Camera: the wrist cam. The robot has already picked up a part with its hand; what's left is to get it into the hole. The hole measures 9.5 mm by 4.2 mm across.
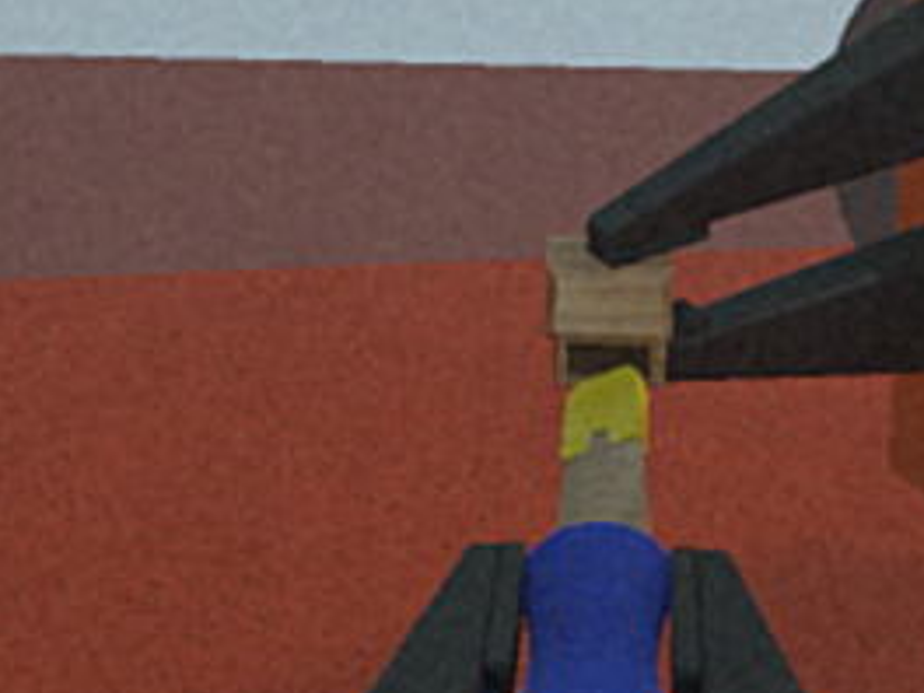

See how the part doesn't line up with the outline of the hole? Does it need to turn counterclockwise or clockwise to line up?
clockwise
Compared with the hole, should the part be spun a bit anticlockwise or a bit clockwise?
clockwise
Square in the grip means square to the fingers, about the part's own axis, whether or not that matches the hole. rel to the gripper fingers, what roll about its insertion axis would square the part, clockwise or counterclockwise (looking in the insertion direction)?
clockwise
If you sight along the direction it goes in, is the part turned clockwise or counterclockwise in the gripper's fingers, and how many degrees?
Counterclockwise, 24.3 degrees
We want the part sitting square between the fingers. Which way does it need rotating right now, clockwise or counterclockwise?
It needs rotating clockwise, by 24.3°.
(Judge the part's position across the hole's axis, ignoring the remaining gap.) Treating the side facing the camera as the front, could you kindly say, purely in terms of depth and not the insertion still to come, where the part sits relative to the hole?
Behind it
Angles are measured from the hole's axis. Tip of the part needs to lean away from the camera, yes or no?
Yes
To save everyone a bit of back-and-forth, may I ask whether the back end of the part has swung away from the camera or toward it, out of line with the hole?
Away
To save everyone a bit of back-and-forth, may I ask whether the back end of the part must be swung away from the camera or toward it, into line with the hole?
Toward
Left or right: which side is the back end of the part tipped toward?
Left
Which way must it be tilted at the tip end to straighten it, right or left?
left
